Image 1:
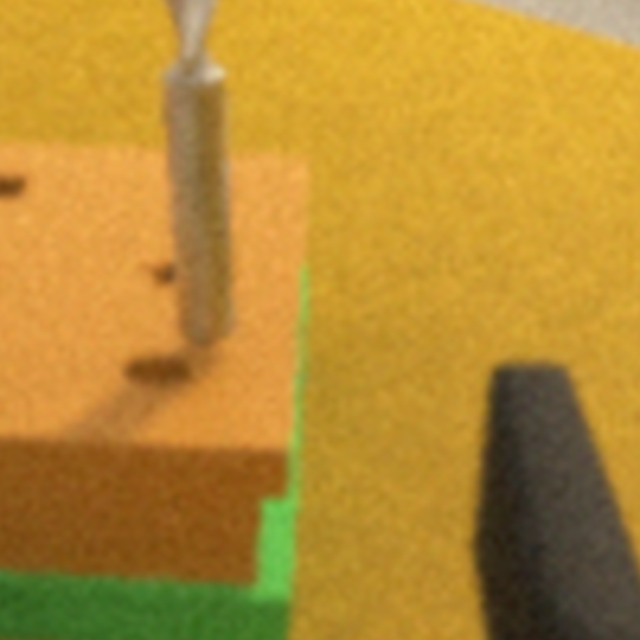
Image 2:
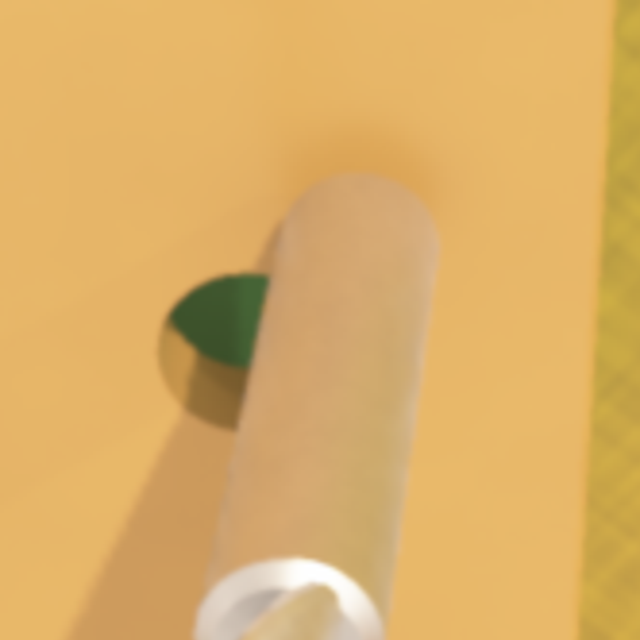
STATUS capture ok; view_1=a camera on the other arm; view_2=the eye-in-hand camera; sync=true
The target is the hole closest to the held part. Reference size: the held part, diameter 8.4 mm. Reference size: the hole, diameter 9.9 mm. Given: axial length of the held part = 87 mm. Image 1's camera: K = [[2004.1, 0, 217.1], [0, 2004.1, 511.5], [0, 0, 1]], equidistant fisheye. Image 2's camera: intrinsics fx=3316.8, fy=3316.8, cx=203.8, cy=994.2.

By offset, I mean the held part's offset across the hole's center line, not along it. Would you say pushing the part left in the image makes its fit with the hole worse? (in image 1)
No
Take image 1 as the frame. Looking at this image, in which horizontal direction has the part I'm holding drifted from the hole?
To the right.
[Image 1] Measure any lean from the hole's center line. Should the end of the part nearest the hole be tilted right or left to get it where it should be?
left
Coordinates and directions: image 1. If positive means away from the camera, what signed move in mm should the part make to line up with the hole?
-8 mm
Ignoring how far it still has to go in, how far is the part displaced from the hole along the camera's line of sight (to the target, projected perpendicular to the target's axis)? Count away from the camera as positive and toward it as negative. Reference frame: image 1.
+8 mm
